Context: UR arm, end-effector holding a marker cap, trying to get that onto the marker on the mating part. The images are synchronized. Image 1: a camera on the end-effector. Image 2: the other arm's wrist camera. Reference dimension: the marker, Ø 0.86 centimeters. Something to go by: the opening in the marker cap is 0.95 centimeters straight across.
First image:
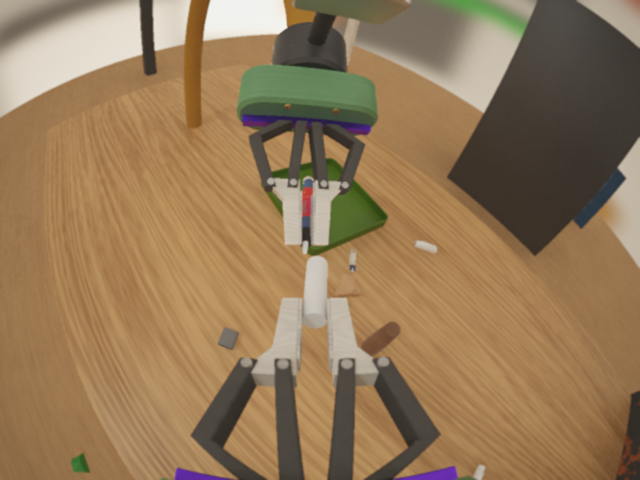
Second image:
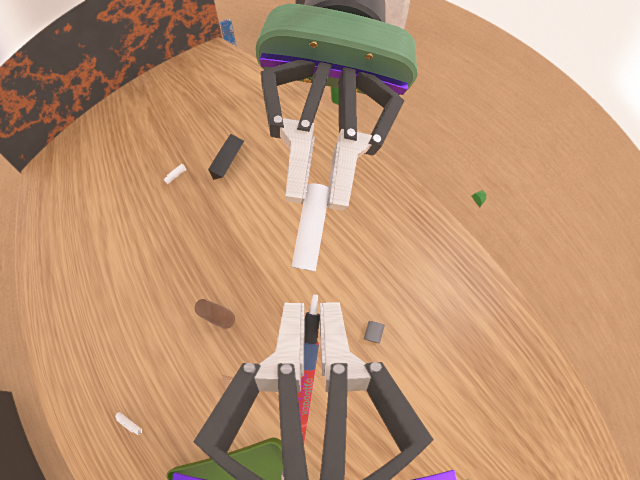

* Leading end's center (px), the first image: (317, 263)
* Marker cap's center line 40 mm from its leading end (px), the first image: (314, 314)
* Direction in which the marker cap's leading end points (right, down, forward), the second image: [-0.17, 0.98, -0.14]
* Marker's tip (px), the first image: (304, 252)
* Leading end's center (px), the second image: (303, 269)
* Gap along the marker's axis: 12.3 mm
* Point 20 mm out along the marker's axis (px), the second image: (320, 256)
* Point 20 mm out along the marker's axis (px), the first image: (303, 271)
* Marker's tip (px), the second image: (315, 294)
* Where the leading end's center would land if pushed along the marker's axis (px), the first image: (317, 252)
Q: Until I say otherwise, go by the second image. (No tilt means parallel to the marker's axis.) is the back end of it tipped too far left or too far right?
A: right
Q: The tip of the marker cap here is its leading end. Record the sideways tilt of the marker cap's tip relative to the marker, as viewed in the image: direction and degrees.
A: Left, 2°
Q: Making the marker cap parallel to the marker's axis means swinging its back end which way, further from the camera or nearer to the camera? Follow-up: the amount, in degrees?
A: Nearer, 2°
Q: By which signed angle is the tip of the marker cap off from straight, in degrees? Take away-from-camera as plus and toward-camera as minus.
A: -2°
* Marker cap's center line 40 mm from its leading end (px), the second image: (316, 195)
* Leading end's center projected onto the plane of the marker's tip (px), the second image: (300, 292)
